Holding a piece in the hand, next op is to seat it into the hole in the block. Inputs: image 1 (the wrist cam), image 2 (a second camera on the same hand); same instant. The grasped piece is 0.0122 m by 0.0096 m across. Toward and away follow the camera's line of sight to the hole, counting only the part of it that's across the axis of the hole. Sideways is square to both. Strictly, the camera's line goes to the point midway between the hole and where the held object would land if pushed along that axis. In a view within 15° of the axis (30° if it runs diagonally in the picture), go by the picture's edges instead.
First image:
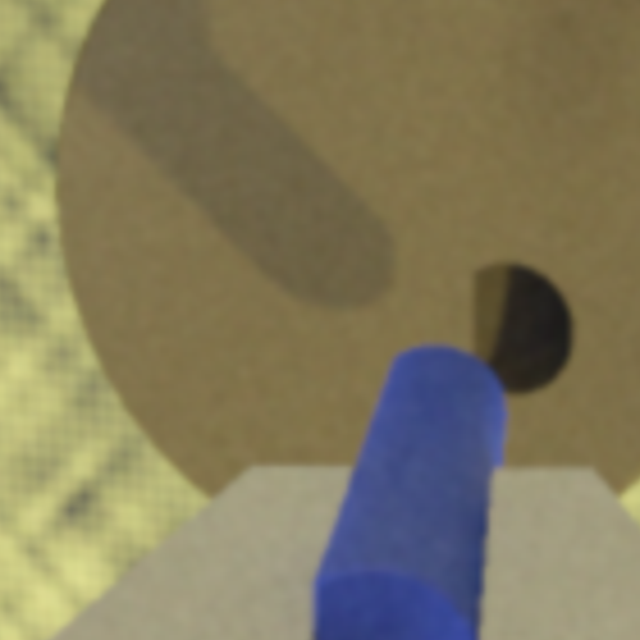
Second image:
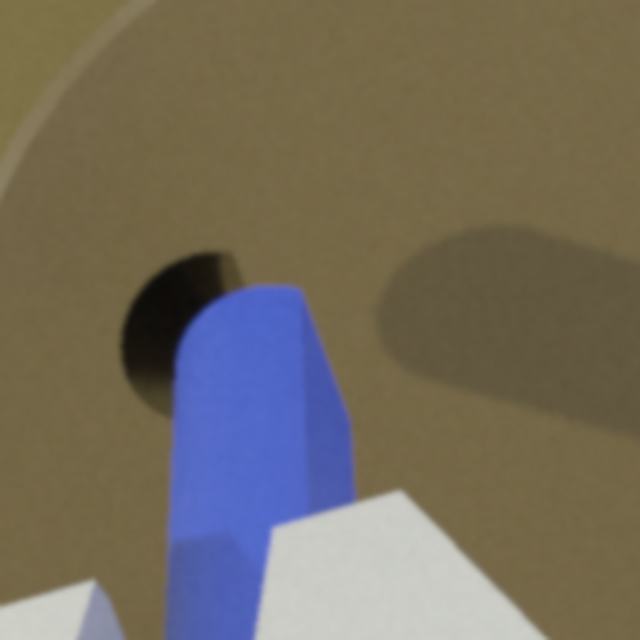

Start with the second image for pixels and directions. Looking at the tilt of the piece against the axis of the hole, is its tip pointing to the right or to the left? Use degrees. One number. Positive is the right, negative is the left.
18
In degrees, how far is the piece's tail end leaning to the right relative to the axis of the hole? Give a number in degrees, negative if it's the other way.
-18
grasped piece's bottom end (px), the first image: (435, 413)
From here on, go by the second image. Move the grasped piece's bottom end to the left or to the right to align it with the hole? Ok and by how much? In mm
0.9 mm right
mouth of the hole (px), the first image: (510, 329)
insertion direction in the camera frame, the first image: [0.30, -0.24, 0.92]
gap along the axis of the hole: 17.2 mm
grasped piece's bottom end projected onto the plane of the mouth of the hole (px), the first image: (506, 372)
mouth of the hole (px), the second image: (208, 338)
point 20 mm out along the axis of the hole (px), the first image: (427, 373)
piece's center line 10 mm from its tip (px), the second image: (274, 448)
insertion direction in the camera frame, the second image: [-0.39, -0.39, 0.84]
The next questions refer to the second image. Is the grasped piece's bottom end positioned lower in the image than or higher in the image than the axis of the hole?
higher
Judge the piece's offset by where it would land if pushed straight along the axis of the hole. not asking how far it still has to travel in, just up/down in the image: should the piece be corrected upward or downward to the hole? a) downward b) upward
a
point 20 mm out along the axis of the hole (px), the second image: (302, 442)
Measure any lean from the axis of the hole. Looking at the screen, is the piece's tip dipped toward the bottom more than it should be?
No
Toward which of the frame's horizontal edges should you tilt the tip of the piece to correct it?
Toward the bottom edge
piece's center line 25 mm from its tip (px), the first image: (418, 486)
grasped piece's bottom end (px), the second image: (273, 369)
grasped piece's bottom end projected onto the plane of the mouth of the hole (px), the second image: (193, 284)
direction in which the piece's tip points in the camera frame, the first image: [-0.04, -0.24, 0.97]
